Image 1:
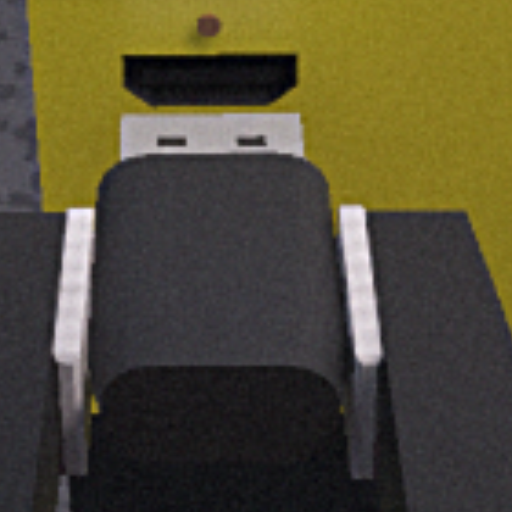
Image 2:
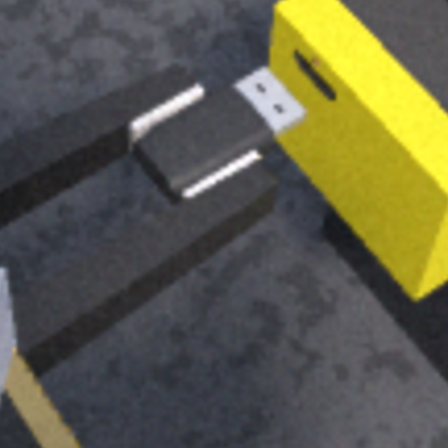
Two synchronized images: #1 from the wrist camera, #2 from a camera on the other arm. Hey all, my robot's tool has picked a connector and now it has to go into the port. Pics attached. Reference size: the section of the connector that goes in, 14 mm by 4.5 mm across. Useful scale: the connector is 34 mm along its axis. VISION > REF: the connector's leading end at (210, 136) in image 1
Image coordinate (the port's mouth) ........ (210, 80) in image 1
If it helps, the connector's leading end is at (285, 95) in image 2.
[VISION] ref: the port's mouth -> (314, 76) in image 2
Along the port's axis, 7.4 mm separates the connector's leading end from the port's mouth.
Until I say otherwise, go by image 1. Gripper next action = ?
Shift the connector 1 mm to the near side. Then push it straight in.
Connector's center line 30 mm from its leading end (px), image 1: (218, 379)
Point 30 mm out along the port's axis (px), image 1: (212, 299)
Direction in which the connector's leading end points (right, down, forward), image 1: [0.06, -0.49, 0.87]
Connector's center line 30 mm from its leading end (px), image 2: (168, 164)
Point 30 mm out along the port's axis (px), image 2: (197, 143)
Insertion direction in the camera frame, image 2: [0.83, -0.47, 0.30]
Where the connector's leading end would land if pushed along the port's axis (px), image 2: (313, 78)
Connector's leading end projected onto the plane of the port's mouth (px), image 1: (210, 89)
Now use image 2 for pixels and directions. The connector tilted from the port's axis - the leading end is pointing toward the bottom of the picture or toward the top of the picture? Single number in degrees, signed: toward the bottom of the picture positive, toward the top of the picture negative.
-1
